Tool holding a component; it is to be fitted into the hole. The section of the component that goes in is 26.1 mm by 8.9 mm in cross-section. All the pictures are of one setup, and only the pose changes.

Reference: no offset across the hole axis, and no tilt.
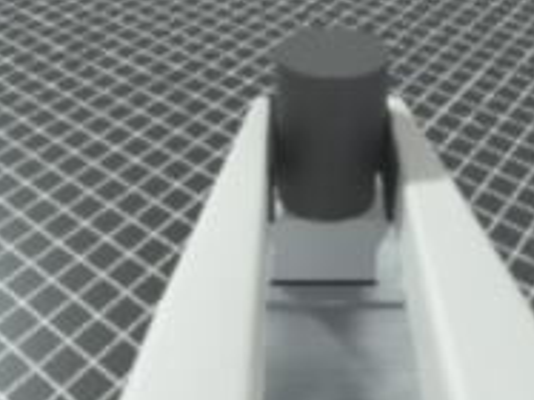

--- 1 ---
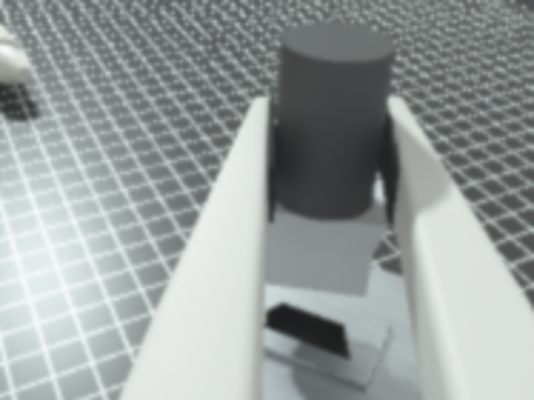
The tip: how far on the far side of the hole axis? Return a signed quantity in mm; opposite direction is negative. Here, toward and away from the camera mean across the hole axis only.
5.0
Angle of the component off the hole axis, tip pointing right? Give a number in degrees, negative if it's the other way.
0
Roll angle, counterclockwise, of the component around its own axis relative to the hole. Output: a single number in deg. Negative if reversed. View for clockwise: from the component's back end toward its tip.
16
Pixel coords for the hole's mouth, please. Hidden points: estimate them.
(305, 326)

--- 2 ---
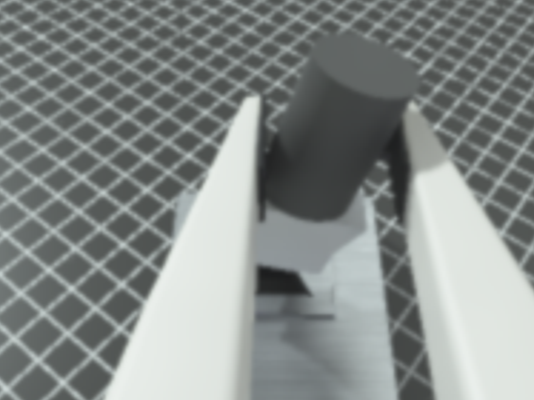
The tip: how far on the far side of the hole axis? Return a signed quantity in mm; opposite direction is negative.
0.6
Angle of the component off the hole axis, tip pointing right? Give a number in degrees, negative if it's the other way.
-14
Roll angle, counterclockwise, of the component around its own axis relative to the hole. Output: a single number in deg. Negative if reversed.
-1
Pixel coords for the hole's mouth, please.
(260, 278)

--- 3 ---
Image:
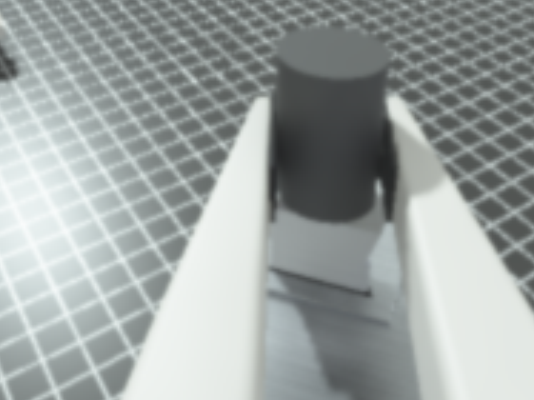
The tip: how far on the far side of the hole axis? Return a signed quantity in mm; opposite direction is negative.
0.1
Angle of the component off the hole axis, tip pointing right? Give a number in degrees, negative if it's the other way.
0
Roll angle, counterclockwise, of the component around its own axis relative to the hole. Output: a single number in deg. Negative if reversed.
0
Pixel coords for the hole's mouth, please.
(323, 268)

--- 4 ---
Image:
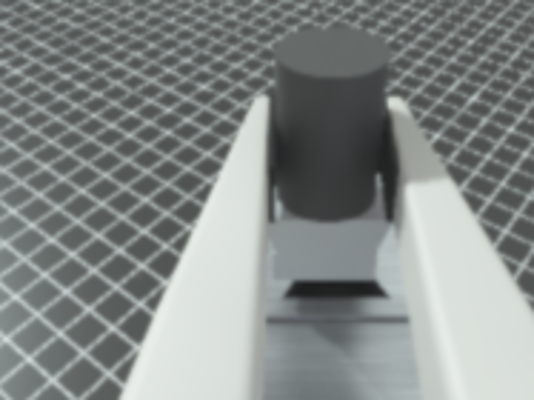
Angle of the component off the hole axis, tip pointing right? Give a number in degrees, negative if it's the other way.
0
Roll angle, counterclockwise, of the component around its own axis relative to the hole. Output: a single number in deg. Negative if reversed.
0
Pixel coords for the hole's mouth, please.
(335, 283)

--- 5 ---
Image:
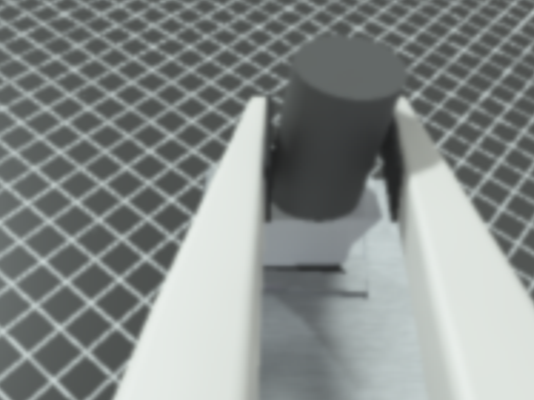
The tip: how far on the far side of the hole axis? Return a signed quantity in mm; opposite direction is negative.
0.2
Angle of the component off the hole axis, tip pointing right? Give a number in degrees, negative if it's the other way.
-4
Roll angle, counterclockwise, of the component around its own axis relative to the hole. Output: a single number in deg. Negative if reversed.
9
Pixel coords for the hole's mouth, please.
(292, 254)

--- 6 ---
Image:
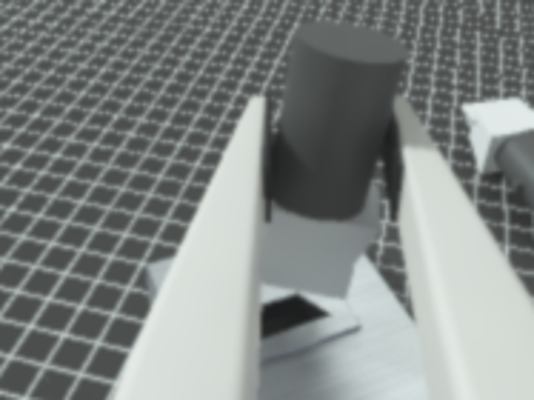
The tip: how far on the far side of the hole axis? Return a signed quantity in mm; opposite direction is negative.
2.6
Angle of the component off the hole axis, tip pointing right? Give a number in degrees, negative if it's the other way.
-6
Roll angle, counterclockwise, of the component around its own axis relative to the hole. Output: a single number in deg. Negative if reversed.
-30
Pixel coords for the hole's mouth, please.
(275, 316)

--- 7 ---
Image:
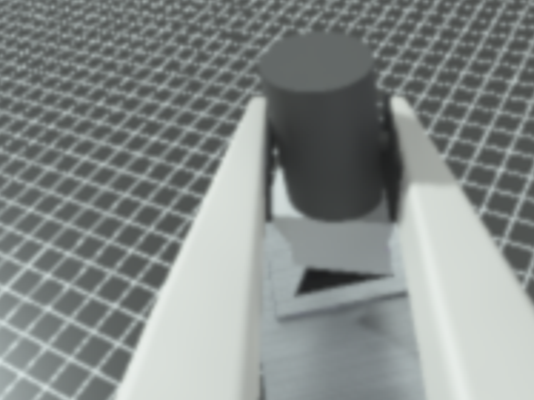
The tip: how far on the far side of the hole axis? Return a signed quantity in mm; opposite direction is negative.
-5.0
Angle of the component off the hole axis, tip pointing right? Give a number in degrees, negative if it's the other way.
0
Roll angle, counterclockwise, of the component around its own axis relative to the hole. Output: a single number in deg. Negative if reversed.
-21
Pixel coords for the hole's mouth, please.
(340, 271)
